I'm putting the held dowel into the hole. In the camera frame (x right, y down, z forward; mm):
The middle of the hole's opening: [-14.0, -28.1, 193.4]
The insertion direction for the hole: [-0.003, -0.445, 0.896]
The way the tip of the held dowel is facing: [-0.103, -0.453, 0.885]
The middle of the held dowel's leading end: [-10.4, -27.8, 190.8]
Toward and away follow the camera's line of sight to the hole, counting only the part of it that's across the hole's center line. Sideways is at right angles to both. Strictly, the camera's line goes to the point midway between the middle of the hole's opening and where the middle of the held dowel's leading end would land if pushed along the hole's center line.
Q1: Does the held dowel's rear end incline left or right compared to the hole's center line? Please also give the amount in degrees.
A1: Right, 6 deg

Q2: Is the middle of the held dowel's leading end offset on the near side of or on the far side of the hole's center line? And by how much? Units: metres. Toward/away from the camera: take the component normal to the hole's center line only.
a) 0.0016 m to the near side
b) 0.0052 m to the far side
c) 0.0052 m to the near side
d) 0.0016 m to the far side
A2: a

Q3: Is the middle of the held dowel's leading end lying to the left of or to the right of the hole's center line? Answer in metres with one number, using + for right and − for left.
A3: 0.0034
